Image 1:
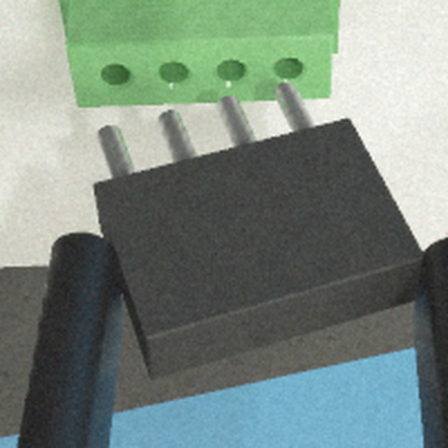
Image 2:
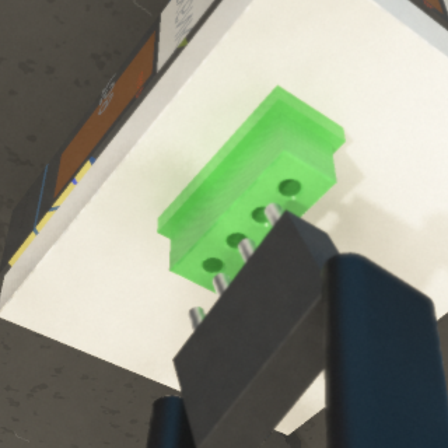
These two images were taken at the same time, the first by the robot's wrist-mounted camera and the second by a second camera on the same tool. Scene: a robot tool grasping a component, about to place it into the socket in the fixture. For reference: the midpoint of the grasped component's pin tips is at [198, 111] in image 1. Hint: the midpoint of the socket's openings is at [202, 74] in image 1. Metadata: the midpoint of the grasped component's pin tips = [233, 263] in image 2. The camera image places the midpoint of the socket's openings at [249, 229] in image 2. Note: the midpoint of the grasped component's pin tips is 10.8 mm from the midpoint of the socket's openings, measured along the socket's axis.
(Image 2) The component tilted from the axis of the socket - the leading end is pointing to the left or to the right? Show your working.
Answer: Leading end at [233, 263]
30 mm back along its center line: [277, 364]
If it were straight, that would be at [237, 399]
The difference has a component of 40.3 px to the right
At about 6.55 px/mm, that's 40.3 / 6.55 = 6.2 mm
Its rear end leans asin(6.2 / 30) = 12° that way, so its leading end points to the left
Answer: Left

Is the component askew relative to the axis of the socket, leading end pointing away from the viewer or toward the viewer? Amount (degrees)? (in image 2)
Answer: 13° away

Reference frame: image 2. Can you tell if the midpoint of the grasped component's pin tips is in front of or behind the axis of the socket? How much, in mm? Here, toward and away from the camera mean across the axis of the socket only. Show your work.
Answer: Image 2: leading end at [233, 263], socket at [249, 229]
Image 1: leading end at [198, 111], socket at [202, 74]
Let g be the gap along the axis, d the offset away from image 2's camera, and s the offset to the right in image 2
s ≈ -3.1 mm
In image 2 it looks 5.8 mm out along the axis: 0.67 g + 0.74 d + 0.01 s = 5.8
In image 1 it looks -0.6 mm across the axis (right is positive): -0.76 d + 0.65 s = -0.6
Solving: g = 10.8 mm, d = -1.9 mm
Answer: 1.9 mm in front

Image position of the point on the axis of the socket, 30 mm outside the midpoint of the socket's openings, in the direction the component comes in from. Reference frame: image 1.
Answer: [203, 243]

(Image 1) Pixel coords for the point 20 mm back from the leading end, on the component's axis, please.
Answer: [248, 225]

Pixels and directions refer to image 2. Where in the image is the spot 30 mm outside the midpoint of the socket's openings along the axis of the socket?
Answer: [255, 352]

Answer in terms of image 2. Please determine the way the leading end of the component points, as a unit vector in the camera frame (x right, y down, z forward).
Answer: [-0.27, -0.53, 0.80]

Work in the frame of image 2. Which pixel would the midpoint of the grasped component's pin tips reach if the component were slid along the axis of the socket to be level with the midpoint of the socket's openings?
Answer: [232, 222]

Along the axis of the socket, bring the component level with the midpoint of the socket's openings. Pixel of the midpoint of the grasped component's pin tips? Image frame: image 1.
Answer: [197, 54]

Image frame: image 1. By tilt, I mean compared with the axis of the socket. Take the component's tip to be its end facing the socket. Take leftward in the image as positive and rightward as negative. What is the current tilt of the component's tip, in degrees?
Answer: 17°

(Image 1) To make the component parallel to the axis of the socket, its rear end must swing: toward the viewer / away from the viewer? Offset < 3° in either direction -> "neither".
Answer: neither
